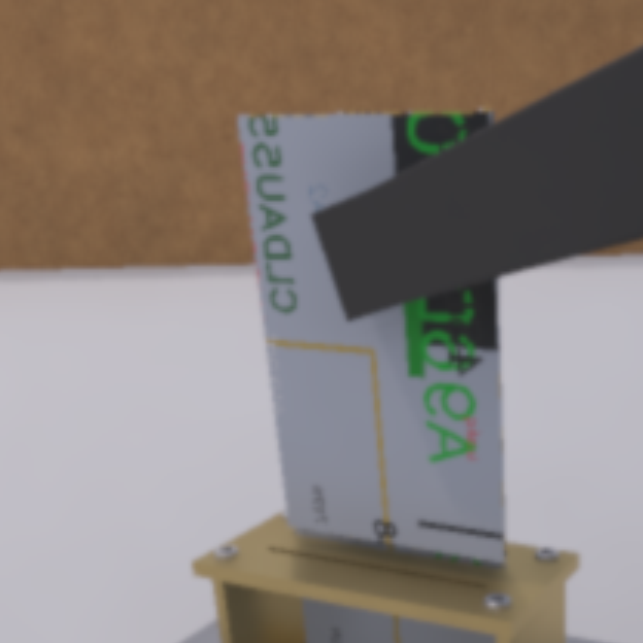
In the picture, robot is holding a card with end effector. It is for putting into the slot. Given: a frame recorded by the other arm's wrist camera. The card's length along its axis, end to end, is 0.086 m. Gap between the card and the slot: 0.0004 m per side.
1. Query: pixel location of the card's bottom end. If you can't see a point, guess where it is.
(392, 543)

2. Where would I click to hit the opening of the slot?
(371, 566)

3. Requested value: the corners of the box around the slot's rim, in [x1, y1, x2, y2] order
[268, 547, 484, 587]

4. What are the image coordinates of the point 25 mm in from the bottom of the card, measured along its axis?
(383, 433)

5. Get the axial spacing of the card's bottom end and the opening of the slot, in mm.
5

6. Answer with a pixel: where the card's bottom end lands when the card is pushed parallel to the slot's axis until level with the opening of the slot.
(393, 563)

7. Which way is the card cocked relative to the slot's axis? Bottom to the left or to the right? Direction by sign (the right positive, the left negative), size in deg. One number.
1

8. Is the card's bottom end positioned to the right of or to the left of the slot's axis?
Right

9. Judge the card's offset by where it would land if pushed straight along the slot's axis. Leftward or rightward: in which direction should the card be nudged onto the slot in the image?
Leftward

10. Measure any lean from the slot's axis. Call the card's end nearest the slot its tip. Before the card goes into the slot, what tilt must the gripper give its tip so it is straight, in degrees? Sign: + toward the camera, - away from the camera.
+2°

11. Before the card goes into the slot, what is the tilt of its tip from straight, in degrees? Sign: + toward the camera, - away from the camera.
-2°
